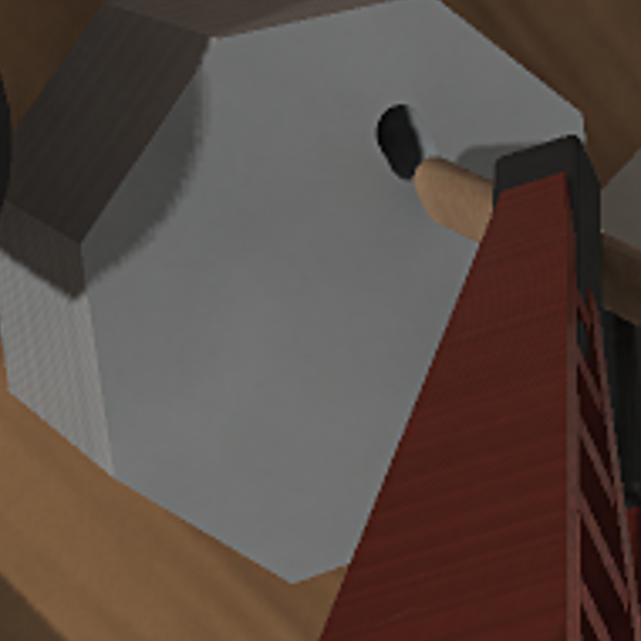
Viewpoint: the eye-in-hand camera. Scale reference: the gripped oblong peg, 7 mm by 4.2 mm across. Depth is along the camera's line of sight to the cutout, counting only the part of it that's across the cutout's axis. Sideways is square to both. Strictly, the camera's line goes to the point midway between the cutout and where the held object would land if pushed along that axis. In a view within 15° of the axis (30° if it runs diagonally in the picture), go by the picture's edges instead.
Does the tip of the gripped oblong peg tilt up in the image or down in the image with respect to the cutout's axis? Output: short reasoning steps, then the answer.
Tip at (436, 188)
30 mm back along its center line: (608, 272)
If it were straight, that would be at (604, 252)
The difference has a component of 17.2 px down in the image
At about 11.91 px/mm, that's 17.2 / 11.91 = 1.4 mm
Its tail end leans asin(1.4 / 30) = 3° that way, so its tip points up in the image
Answer: Up

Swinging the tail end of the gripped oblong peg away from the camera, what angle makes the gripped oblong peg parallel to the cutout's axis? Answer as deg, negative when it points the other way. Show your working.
If it were straight, the gripped oblong peg would be seen about 31° from end-on
It's seen about 33° from end-on
Its tail end leans 33 - 31 = 2° away from the camera, so its tip points towards the camera
Answer: -2

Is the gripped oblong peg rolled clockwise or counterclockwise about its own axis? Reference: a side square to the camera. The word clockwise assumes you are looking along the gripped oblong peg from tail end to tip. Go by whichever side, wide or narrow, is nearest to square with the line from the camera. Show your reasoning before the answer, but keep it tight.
Across its tip, its midline runs from (419, 200) to (453, 176)
Square to the camera, that would run from (427, 208) to (446, 169)
So it's rolled about 34° clockwise
Answer: Clockwise

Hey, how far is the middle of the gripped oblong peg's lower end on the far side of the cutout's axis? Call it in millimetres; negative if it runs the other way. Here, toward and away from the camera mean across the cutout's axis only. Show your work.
Tip at (436, 188), cutout at (406, 142)
Gap along the axis ≈ 2.9 mm
Pushed straight in, it lands at (422, 183)
Its miss has a component of 29.2 px away from the camera
Scale that way ≈ 8.94 px/mm
Offset = 29.2 / 8.94 = 3.3 mm
Answer: 3.3

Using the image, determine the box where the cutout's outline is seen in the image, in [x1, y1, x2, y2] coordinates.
[376, 104, 436, 180]
